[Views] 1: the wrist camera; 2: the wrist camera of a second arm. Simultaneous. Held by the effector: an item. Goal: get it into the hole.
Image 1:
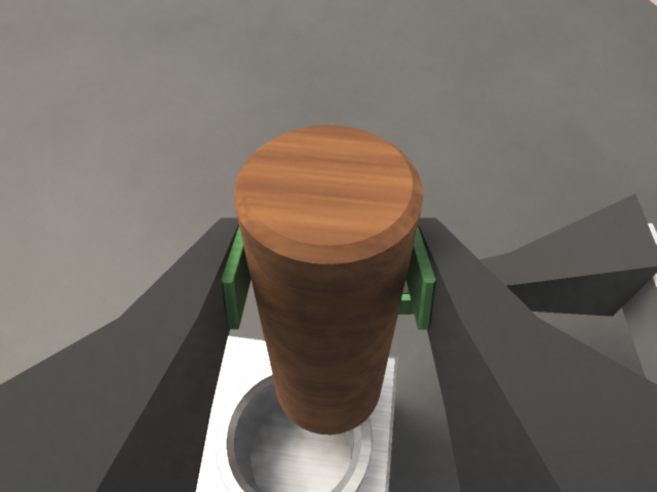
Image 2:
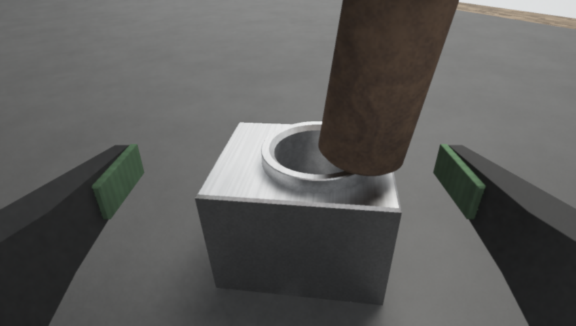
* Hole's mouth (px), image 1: (293, 436)
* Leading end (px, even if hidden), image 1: (328, 383)
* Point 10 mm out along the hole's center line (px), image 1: (291, 430)
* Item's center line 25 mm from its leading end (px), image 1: (328, 346)
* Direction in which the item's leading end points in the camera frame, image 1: [0.00, 0.61, 0.79]
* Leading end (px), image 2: (359, 154)
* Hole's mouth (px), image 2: (317, 146)
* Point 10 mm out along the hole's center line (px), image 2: (317, 124)
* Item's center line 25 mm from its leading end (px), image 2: (375, 91)
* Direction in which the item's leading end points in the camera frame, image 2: [-0.10, 0.83, 0.55]
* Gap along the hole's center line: 1.9 mm
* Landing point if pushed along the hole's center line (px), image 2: (358, 158)
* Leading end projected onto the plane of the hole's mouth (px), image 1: (328, 385)
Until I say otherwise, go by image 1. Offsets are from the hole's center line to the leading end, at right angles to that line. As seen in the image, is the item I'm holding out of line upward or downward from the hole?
upward
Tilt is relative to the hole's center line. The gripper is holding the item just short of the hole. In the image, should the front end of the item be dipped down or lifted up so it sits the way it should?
up
